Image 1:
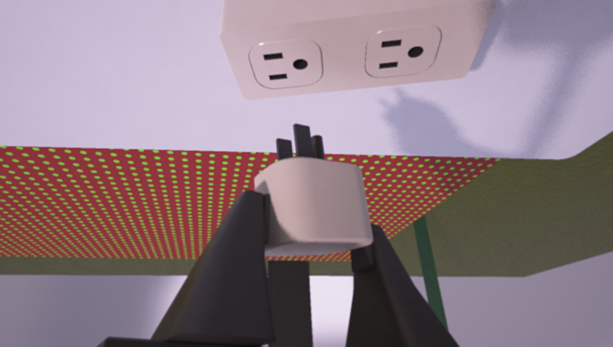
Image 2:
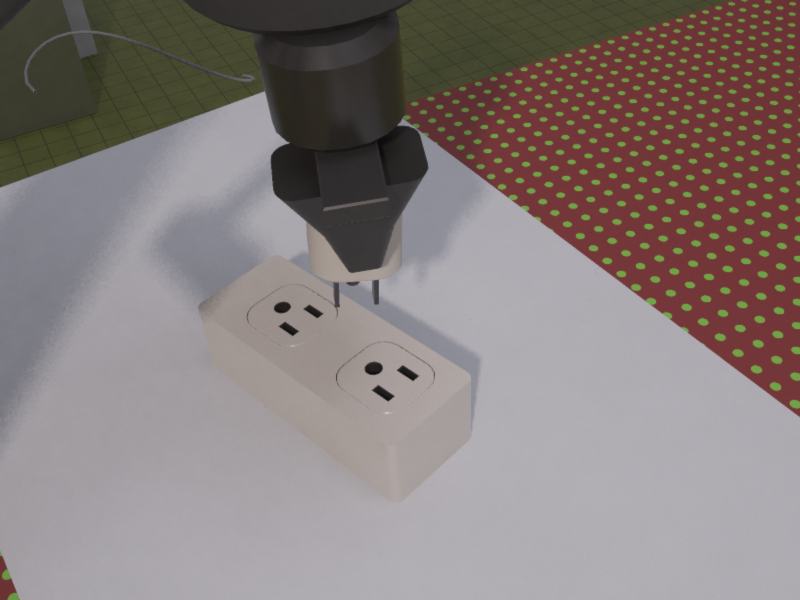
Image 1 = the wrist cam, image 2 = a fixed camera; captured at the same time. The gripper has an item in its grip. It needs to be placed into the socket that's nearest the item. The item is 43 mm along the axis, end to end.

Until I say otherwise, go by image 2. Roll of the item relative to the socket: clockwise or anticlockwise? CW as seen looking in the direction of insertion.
clockwise

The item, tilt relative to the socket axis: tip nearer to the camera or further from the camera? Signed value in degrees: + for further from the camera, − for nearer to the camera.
-7

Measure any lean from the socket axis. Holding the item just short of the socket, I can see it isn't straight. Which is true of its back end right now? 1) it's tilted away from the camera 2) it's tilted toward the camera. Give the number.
1

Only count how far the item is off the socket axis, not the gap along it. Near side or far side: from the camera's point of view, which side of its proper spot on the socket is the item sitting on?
Far side

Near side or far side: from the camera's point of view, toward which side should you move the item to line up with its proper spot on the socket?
Near side

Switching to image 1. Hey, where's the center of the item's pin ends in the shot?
[303, 134]

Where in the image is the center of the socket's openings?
[287, 65]

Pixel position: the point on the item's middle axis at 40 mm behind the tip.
[315, 239]

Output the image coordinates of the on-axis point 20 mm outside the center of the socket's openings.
[288, 101]

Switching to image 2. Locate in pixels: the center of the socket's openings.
[385, 376]

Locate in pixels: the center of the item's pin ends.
[354, 292]

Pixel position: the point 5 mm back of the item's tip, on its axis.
[354, 279]

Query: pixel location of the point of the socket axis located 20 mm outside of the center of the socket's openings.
[381, 336]

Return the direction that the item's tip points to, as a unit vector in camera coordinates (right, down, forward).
[-0.01, 0.82, 0.57]

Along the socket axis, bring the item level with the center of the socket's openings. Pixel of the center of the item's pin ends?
[364, 375]

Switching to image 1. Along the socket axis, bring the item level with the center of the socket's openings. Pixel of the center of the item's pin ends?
[299, 56]

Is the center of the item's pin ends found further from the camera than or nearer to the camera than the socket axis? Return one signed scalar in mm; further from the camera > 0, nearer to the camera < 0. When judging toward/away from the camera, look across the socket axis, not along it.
-5

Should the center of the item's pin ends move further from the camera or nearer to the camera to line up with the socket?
further

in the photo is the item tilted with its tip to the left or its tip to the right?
left

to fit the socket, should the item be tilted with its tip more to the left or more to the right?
right
